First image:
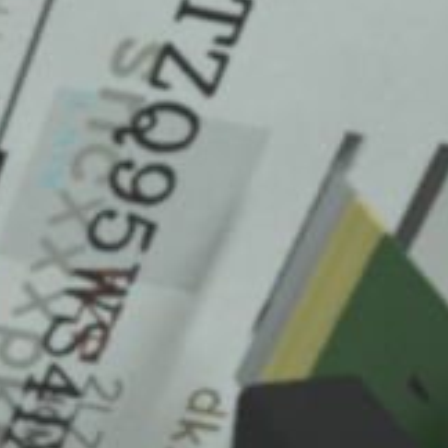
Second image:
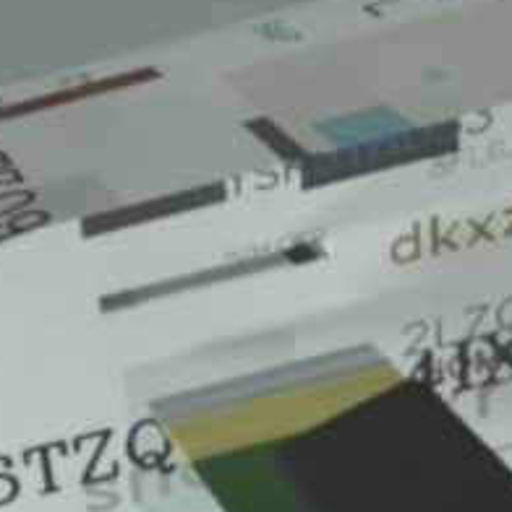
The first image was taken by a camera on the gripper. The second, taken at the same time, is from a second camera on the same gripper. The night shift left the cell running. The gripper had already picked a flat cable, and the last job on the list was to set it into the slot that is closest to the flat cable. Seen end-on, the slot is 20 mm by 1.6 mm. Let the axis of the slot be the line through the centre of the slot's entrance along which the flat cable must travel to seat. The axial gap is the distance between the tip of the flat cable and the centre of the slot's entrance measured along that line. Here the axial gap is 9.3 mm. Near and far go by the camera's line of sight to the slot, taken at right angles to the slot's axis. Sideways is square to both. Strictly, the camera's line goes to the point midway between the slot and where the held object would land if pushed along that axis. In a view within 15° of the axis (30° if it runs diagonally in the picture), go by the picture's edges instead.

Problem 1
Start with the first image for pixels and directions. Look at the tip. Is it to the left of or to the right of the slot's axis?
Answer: left
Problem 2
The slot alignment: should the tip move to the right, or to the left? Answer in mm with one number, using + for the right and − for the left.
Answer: 3.0
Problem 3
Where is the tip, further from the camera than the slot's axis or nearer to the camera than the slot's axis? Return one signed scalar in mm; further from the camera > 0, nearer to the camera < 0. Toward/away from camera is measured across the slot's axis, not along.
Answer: -4.4
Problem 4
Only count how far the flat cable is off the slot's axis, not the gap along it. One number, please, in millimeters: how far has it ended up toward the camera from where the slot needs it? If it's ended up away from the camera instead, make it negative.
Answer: +4.4 mm
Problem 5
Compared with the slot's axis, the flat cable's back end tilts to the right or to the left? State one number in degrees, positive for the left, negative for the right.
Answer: 2
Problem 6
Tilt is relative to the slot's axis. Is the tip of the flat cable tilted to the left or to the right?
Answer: The tip is tilted to the right.
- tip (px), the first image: [286, 280]
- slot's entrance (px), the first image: [305, 242]
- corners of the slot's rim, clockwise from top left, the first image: [347, 133], [365, 137], [265, 343], [249, 340]
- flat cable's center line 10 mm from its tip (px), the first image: [329, 342]
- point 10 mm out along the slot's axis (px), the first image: [351, 295]
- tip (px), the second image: [257, 375]
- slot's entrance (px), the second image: [213, 276]
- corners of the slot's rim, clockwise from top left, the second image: [101, 298], [326, 239], [327, 255], [103, 313]
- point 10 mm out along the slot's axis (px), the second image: [255, 324]
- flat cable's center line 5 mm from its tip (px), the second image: [281, 402]
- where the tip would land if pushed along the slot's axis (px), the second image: [218, 328]
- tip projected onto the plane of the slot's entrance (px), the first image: [246, 230]
